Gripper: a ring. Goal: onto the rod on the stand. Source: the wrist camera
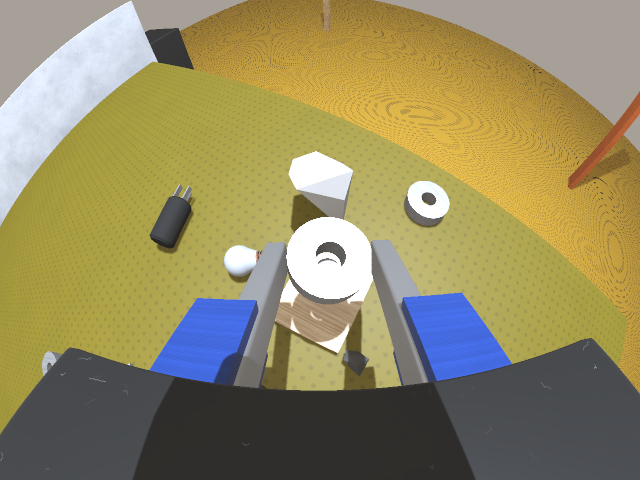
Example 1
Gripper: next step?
Tilt the ring's top 8° left, pivoting on its leading end. Shift the ring 1.2 mm toward the camera. Then guide it straight on.
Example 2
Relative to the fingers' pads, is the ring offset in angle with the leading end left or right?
Left
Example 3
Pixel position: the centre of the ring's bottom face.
(327, 265)
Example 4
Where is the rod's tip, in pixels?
(327, 269)
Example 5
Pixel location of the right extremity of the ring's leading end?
(365, 265)
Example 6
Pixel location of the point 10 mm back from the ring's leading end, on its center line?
(329, 258)
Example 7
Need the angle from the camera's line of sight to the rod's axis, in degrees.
18°
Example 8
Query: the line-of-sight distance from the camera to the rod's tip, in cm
14.1 cm
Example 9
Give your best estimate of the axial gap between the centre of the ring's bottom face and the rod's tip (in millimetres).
4.0 mm
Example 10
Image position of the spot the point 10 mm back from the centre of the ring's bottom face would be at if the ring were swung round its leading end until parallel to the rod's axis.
(326, 258)
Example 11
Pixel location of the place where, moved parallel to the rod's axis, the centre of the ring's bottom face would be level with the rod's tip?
(327, 267)
